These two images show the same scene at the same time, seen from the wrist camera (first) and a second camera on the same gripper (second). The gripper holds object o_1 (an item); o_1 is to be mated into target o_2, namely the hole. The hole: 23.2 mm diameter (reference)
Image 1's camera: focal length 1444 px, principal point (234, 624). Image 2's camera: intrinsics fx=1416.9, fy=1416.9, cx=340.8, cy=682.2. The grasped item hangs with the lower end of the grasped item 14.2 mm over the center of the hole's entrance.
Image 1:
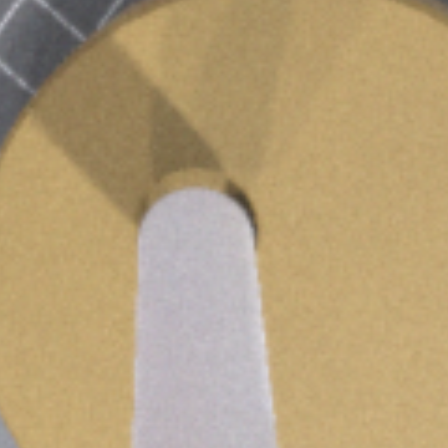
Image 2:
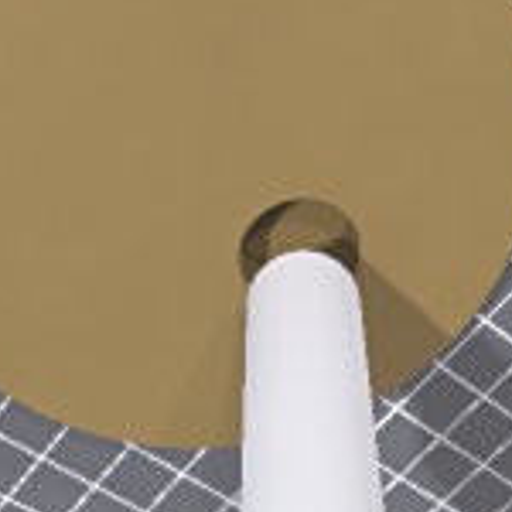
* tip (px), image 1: (196, 243)
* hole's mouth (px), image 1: (196, 230)
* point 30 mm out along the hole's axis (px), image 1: (182, 278)
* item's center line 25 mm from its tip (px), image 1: (198, 305)
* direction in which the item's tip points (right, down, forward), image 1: [-0.04, -0.63, 0.78]
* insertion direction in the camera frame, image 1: [0.06, -0.51, 0.86]
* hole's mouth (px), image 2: (300, 257)
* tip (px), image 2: (303, 305)
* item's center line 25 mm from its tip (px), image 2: (306, 366)
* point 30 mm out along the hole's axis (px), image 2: (320, 346)
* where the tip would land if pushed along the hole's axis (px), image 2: (294, 265)
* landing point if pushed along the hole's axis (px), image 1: (202, 222)
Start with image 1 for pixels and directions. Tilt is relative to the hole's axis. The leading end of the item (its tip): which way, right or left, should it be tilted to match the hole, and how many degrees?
Right, 8°
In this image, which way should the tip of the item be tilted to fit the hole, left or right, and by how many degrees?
Right, 8 degrees
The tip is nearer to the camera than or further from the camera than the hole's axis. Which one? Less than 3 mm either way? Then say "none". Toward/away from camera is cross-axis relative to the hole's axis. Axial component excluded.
none
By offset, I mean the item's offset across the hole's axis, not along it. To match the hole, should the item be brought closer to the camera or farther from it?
Farther
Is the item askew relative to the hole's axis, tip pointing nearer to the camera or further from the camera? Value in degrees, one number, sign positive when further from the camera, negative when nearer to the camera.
-6
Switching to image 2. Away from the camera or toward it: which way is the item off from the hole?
away
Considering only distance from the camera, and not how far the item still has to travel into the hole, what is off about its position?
It is too far from the camera
